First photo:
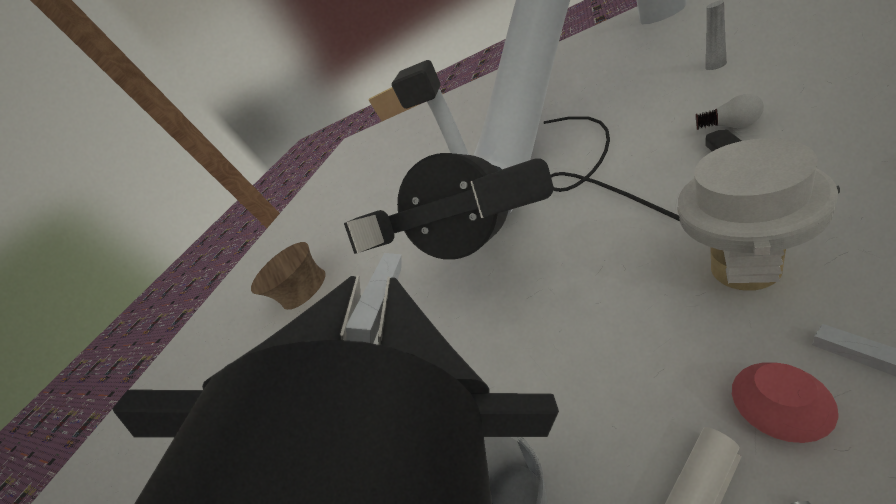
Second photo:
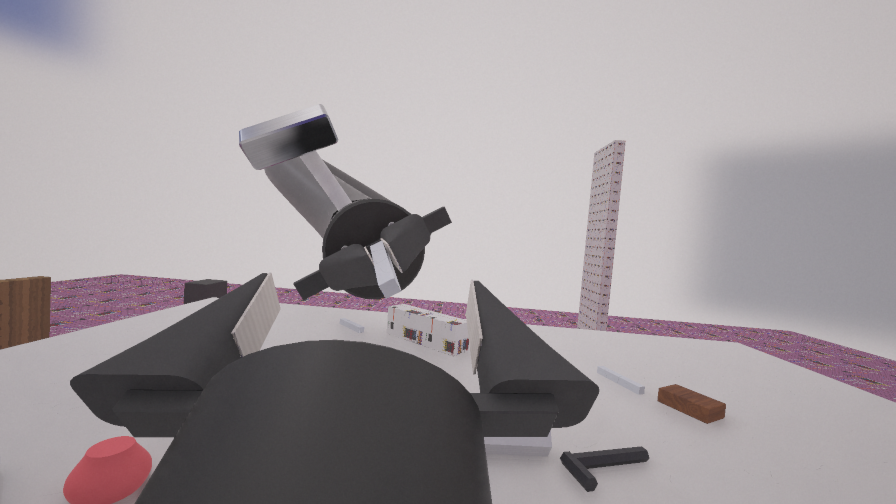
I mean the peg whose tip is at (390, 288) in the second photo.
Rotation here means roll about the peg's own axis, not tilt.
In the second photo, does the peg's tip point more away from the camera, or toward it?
Toward
